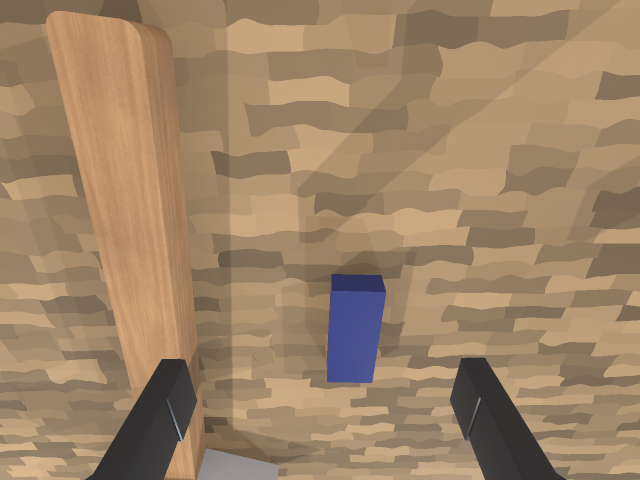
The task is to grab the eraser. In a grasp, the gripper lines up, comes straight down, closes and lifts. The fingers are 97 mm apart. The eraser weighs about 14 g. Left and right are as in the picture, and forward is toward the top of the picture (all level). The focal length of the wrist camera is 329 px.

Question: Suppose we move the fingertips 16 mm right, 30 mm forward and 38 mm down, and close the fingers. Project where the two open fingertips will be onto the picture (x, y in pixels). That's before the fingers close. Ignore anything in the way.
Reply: (245, 258) and (473, 256)

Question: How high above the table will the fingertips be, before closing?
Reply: 7 mm

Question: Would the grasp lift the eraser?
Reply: No.
